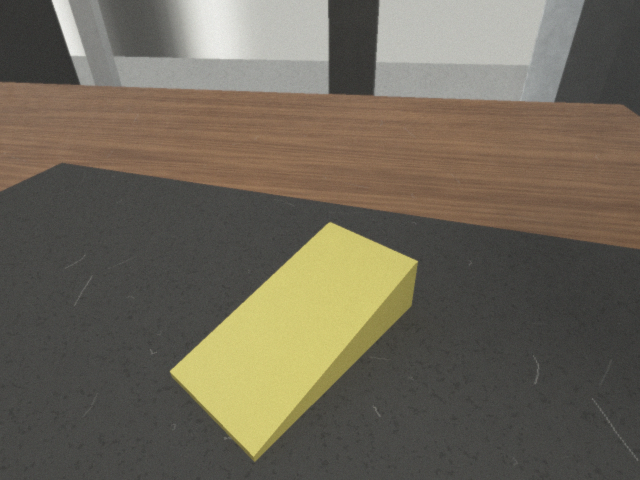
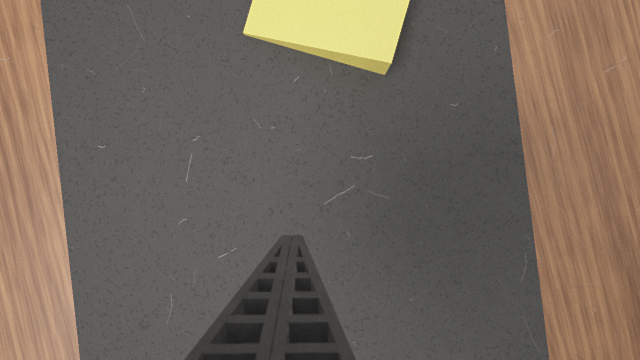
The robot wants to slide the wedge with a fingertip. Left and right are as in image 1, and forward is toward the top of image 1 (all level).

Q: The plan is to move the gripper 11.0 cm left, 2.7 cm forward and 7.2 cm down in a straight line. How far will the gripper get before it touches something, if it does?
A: All the way
